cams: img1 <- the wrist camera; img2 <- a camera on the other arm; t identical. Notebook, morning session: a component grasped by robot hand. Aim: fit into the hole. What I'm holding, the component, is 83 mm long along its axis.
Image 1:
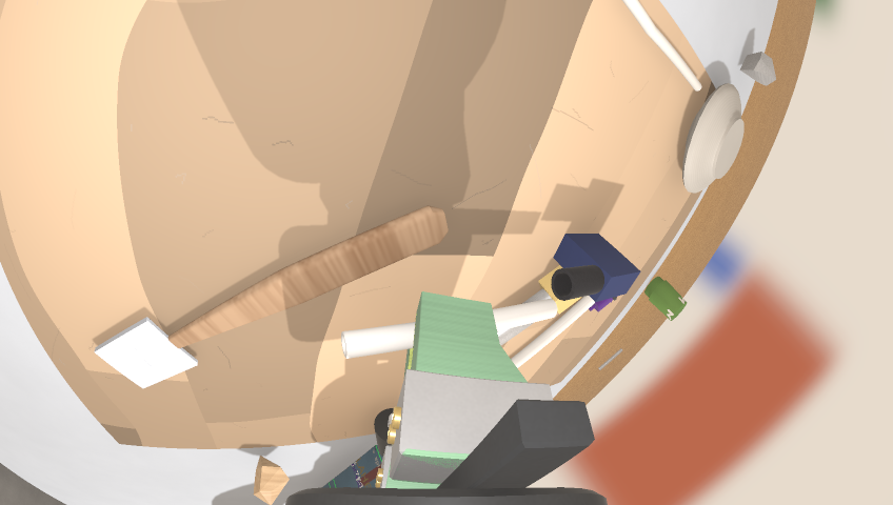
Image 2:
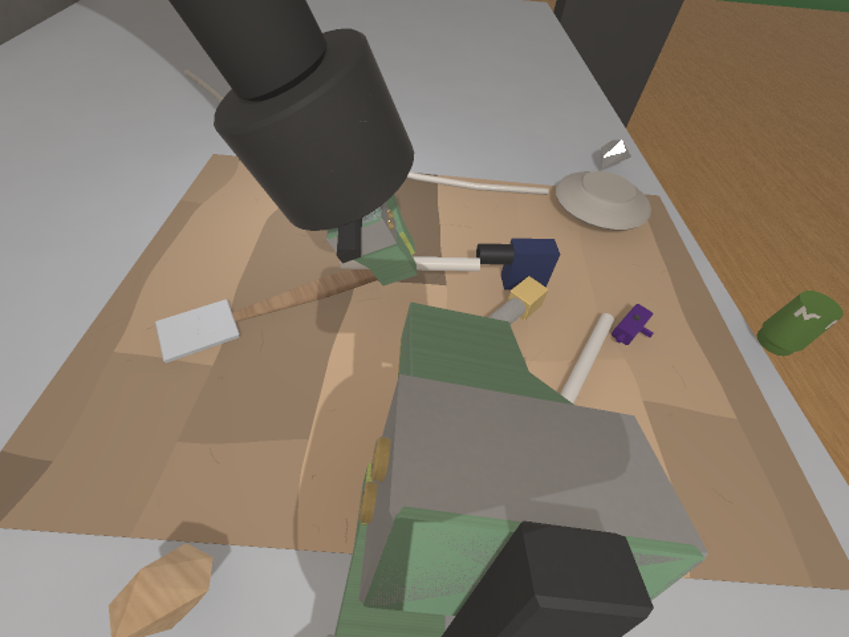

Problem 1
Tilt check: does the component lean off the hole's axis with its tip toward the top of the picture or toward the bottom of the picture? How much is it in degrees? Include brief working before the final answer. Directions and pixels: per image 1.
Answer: Tip at (550, 308)
50 mm back along its center line: (444, 329)
If it were straight, that would be at (444, 329)
The difference has a component of 0.5 px toward the bottom of the picture
At about 3.0 px/mm, that's 0.5 / 3.0 = 0.2 mm
Its back end leans asin(0.2 / 50) = 0° that way
=> 0°
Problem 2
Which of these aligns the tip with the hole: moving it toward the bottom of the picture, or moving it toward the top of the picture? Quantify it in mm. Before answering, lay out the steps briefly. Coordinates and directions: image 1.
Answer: Tip at (550, 308), hole at (562, 284)
Gap along the axis ≈ 1.4 mm
Pushed straight in, it lands at (552, 307)
Its miss has a component of 20.7 px toward the bottom of the picture
Scale that way ≈ 2.42 px/mm
Offset = 20.7 / 2.42 = 8.6 mm
=> up, 8.6 mm
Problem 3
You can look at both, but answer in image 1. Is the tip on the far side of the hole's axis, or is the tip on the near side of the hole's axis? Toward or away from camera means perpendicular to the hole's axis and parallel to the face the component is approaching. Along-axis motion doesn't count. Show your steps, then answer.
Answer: Image 1: tip at (550, 308), hole at (562, 284)
Image 2: tip at (478, 264), hole at (478, 253)
Let g be the gap along the axis, d the offset away from image 1's camera, and s the offset downward in image 1
s ≈ 8.5 mm
In image 1 it looks 6.6 mm out along the axis: 0.67 g + 0.75 d - 0.04 s = 6.6
In image 2 it looks -0.7 mm out along the axis: 0.98 g - 0.03 d - 0.21 s = -0.7
Solving: g = 1.4 mm, d = 8.0 mm
=> far side
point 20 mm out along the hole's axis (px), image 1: (526, 290)
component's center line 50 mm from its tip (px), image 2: (397, 263)
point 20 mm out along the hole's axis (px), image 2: (446, 253)
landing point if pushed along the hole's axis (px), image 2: (481, 264)
